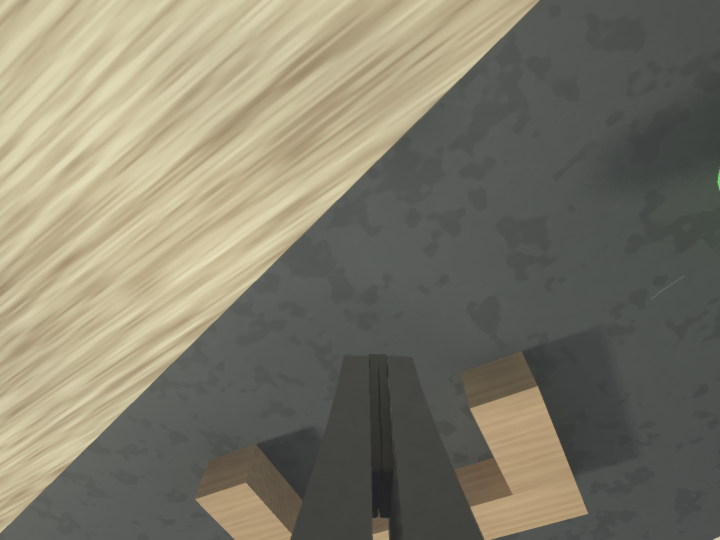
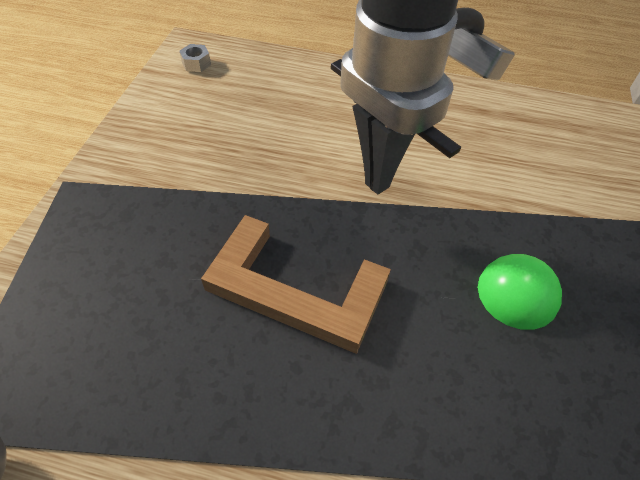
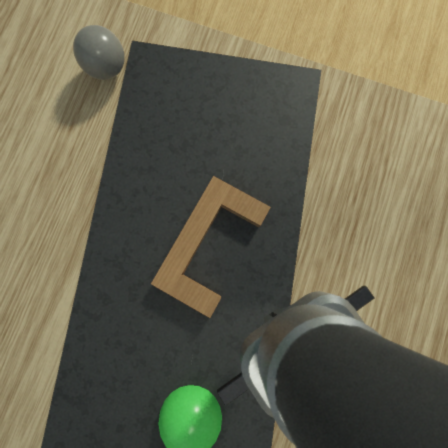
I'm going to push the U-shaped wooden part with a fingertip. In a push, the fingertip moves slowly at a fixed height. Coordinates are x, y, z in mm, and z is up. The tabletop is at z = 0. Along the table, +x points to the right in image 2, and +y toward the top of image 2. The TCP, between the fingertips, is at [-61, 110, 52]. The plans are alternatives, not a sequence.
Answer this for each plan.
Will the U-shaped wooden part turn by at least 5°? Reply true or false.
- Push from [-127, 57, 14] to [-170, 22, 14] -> true
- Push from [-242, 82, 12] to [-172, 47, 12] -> false
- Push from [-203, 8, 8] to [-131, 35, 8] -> true
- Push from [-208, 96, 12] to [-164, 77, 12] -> true
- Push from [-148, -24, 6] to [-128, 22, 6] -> true
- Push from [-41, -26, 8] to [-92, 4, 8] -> false
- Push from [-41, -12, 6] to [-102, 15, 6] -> false
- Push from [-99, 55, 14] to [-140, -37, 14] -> true
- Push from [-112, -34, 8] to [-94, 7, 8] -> true
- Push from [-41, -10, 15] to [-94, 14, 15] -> false
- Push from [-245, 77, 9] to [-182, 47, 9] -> false
